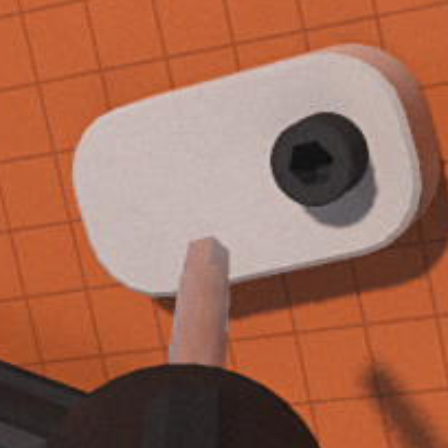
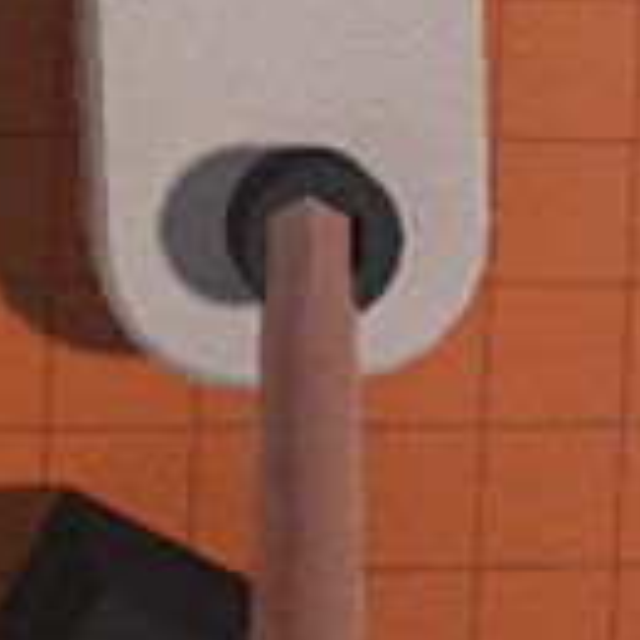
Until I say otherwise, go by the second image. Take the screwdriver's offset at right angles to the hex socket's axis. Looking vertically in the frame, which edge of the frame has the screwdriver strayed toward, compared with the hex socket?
The top edge
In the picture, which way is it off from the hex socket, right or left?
left
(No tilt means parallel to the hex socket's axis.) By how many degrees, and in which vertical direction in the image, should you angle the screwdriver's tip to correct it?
18° down
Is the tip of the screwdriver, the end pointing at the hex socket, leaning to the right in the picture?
Yes
